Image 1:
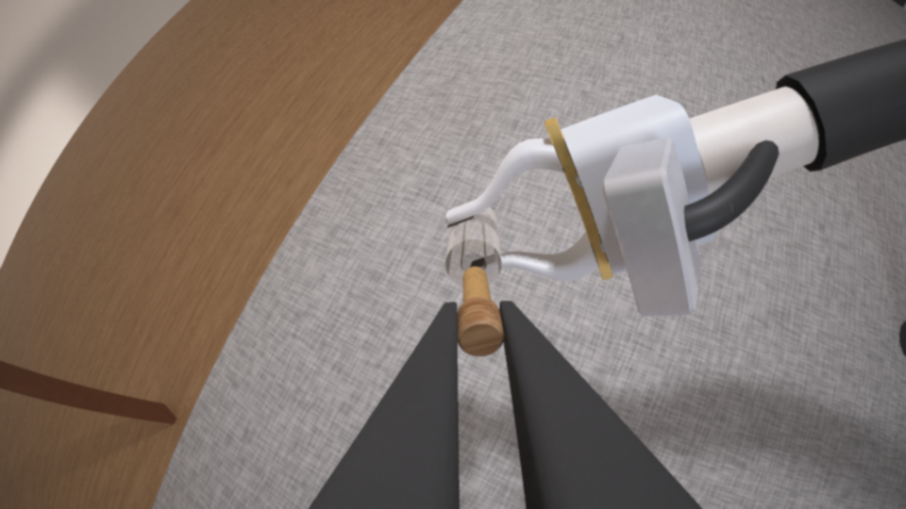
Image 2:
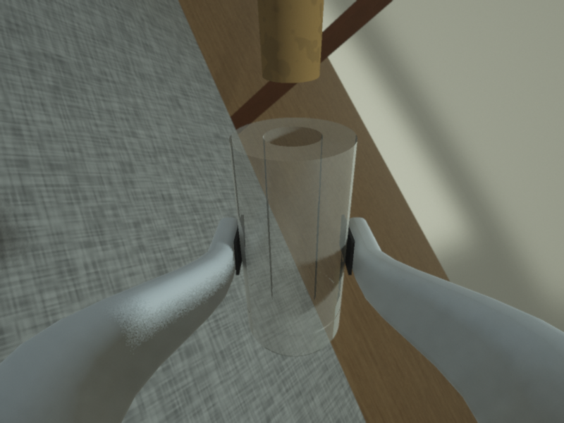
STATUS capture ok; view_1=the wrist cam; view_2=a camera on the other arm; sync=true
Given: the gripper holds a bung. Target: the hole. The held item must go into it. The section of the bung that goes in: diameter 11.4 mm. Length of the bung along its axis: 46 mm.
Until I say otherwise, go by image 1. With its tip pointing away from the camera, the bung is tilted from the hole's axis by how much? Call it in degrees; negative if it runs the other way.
+1.7
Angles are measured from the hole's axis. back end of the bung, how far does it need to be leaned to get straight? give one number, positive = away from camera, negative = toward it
+1.7°
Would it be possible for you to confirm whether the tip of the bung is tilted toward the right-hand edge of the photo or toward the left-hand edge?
It is tilted toward the left-hand edge.
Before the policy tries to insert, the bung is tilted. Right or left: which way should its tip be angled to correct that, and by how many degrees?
Right, 3.0 degrees
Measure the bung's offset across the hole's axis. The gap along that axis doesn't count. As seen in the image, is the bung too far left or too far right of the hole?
Too far right
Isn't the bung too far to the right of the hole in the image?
Yes
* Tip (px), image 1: [474, 277]
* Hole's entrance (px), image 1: [473, 265]
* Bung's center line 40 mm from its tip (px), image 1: [480, 330]
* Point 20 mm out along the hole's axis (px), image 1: [473, 287]
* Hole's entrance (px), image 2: [292, 135]
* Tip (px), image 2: [290, 75]
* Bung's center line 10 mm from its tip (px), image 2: [290, 13]
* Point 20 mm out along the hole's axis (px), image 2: [292, 25]
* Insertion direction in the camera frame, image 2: [0.02, 0.85, 0.52]
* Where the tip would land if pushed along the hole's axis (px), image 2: [291, 136]
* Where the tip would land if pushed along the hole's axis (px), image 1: [474, 265]
